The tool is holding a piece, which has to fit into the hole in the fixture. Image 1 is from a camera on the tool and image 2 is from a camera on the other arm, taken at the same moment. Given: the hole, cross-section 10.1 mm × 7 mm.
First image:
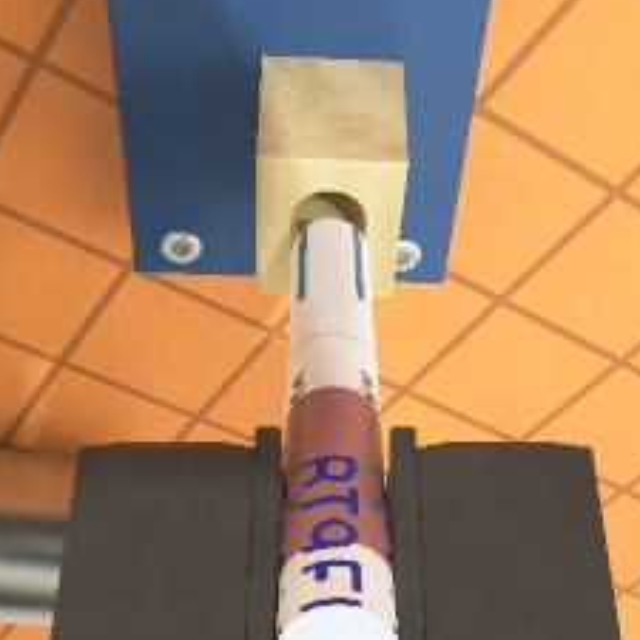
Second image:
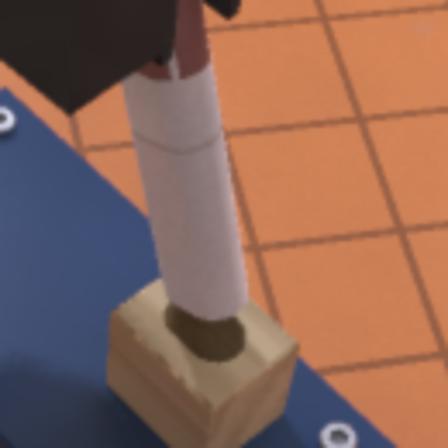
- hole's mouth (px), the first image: [328, 234]
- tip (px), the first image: [330, 270]
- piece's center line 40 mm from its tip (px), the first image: [335, 536]
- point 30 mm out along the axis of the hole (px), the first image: [326, 492]
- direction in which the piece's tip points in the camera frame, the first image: [-0.01, -0.59, 0.81]
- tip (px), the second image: [206, 292]
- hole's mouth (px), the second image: [205, 326]
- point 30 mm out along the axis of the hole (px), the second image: [232, 143]
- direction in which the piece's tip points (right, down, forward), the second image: [0.15, 0.72, 0.68]
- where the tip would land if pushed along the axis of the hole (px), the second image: [202, 321]
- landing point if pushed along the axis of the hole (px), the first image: [330, 228]

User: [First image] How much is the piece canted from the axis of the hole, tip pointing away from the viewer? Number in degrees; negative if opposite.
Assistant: 19

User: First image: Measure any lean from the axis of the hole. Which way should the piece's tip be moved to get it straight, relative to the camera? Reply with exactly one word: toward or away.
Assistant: toward

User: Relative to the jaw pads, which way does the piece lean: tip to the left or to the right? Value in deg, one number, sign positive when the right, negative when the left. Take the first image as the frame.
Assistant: -1

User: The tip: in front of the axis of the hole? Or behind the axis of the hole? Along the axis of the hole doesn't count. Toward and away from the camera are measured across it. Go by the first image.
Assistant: in front

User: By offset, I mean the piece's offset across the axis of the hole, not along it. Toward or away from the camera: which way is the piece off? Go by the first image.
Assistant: Toward the camera

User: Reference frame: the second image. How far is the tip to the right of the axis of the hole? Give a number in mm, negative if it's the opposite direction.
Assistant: -0.4

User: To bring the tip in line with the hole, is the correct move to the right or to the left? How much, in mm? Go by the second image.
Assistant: right, 0.4 mm
